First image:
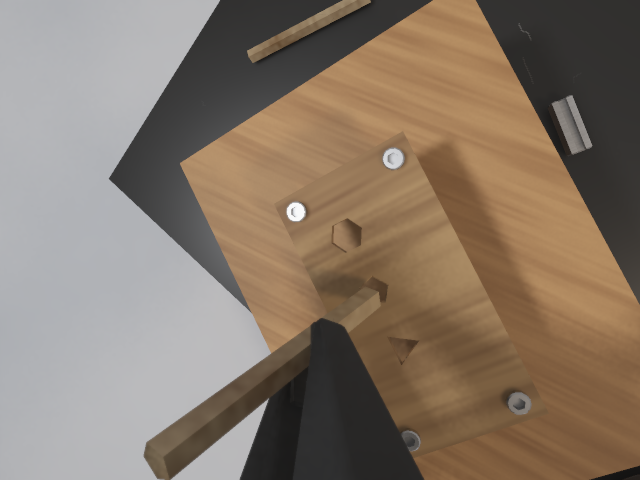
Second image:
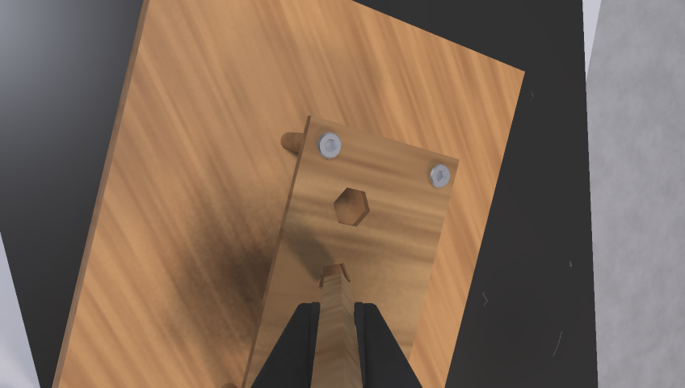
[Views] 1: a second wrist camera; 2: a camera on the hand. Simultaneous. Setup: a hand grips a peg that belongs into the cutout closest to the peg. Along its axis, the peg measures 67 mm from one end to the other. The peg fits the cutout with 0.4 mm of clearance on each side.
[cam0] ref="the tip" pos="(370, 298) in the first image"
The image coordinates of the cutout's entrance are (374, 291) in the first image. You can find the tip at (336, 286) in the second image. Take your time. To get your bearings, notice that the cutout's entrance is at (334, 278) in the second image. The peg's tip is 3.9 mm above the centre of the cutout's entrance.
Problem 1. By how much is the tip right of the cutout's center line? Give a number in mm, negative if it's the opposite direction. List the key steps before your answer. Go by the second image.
Tip at (336, 286), cutout at (334, 278)
Gap along the axis ≈ 3.9 mm
Pushed straight in, it lands at (329, 281)
Its miss has a component of 4.3 px left
Scale that way ≈ 3.92 px/mm
Offset = 4.3 / 3.92 = 1.1 mm
Answer: -1.1
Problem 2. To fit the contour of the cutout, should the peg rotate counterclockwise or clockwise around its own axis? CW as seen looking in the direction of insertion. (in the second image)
clockwise
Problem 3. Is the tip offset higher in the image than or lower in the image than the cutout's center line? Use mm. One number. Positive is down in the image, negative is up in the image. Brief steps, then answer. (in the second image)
Tip at (336, 286), cutout at (334, 278)
Gap along the axis ≈ 3.9 mm
Pushed straight in, it lands at (329, 281)
Its miss has a component of 2.6 px down in the image
Scale that way ≈ 4.09 px/mm
Offset = 2.6 / 4.09 = 0.6 mm
Answer: +0.6
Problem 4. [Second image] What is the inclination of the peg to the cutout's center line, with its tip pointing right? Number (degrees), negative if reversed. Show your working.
Tip at (336, 286)
50 mm back along its center line: (335, 370)
If it were straight, that would be at (472, 382)
The difference has a component of 124.7 px left
At about 6.28 px/mm, that's 124.7 / 6.28 = 19.9 mm
Its back end leans asin(19.9 / 50) = 23° that way, so its tip points right
Answer: +23
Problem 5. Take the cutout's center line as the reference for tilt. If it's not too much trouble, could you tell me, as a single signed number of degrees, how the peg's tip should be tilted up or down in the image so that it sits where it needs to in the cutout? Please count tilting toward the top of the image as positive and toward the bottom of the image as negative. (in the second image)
+4°
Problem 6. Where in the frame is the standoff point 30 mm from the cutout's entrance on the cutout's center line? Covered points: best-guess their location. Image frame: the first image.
(352, 317)
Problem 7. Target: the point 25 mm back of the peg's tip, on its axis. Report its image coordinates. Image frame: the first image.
(316, 339)
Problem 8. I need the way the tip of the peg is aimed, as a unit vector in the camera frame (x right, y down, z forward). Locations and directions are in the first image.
[0.58, -0.27, 0.77]
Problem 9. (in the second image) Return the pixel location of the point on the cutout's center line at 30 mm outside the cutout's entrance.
(397, 321)
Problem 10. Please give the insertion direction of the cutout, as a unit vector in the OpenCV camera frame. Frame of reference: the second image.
[-0.41, -0.12, 0.91]
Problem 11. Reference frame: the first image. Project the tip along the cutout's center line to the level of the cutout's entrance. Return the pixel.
(372, 295)
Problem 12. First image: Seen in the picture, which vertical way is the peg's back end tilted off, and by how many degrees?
Down, 12°
